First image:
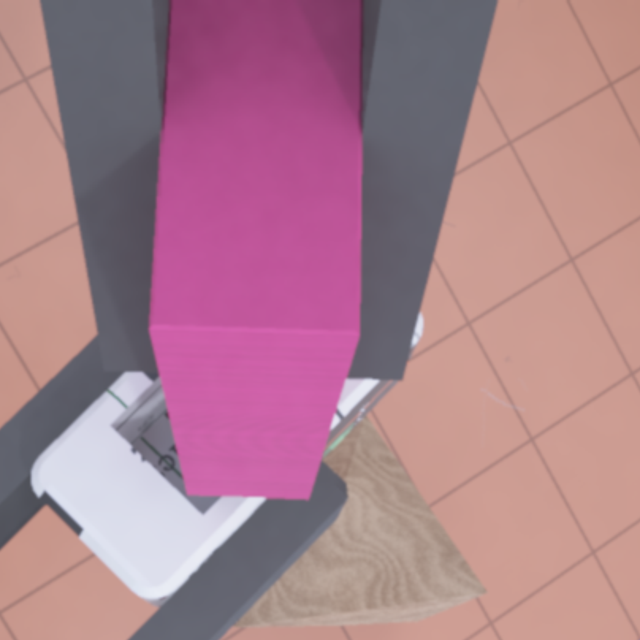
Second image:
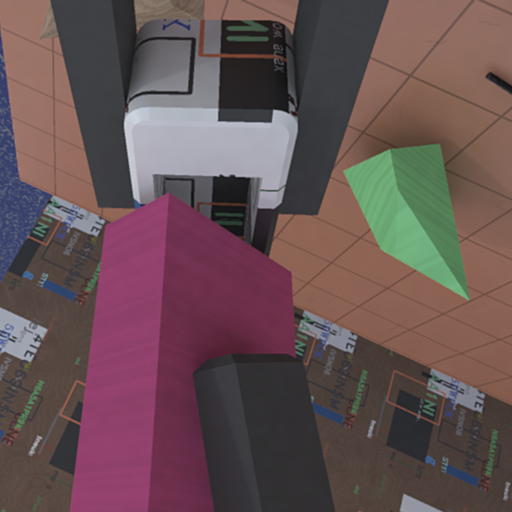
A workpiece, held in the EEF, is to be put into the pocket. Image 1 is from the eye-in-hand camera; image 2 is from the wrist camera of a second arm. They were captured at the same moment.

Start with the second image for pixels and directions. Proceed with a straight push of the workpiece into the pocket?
Not yet. Tilt the workpiece's back end 2.0° toward the viewer, pivoting on its tip. Turn it 42.1° clockwise, as seen from its back end. Then slide it straight in.
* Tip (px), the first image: (252, 370)
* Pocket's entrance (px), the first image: (251, 374)
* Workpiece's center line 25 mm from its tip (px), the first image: (254, 309)
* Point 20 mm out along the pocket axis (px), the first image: (251, 333)
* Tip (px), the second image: (203, 248)
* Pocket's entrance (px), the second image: (204, 237)
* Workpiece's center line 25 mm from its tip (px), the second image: (199, 357)
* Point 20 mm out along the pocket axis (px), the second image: (201, 320)
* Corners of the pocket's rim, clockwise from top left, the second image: (152, 174), (262, 177), (244, 286), (161, 282)
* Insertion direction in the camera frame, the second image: [0.08, -0.86, 0.51]
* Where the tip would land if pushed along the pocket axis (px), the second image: (203, 237)
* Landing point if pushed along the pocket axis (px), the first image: (252, 375)
